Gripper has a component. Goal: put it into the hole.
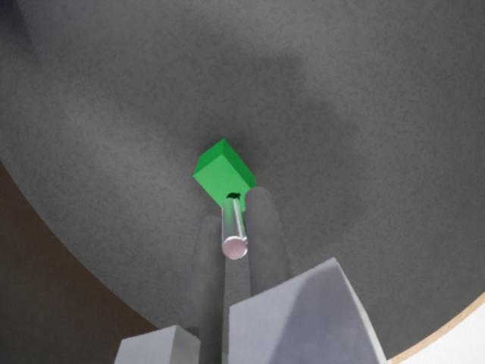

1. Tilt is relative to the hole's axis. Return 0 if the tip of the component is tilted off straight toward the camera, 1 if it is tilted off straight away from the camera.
1
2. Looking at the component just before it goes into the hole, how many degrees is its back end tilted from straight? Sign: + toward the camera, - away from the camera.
+14°
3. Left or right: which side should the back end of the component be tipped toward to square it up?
Left
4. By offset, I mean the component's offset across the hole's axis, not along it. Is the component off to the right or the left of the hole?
It's off to the left.
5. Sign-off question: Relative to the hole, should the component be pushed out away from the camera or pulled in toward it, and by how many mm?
Out away from the camera, 7.7 mm
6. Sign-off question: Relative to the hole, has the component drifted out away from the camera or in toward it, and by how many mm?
In toward the camera, 7.7 mm
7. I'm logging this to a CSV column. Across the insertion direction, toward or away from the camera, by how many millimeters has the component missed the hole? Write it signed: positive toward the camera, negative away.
7.7
